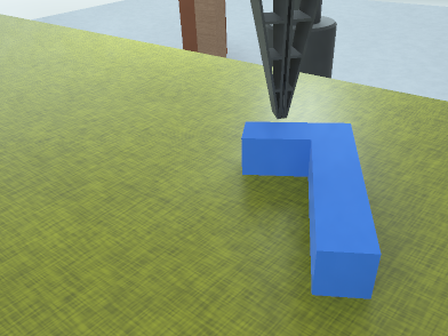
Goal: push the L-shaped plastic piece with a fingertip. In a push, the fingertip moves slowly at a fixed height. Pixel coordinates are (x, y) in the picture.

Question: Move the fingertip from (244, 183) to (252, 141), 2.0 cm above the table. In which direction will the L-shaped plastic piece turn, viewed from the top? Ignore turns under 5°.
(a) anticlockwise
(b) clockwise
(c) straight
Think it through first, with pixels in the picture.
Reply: In the picture, it goes mostly up.
The center of mass is at (318, 181). Projected to the push's height, it's at (319, 170).
The push's line passes left of the center of mass.
Pushing up, left of the center of mass, turns it clockwise.
Answer: b
